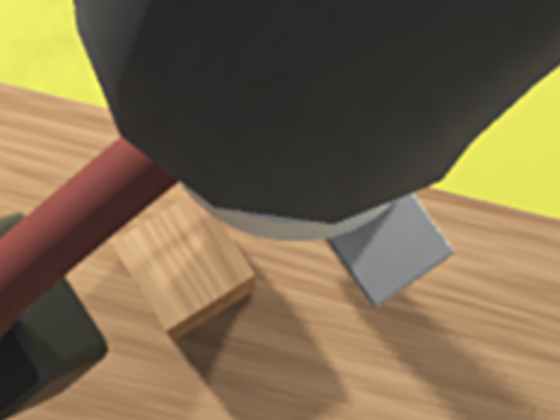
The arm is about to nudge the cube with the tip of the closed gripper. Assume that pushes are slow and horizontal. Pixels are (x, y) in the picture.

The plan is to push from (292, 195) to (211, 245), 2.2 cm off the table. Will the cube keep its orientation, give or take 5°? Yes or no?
Yes
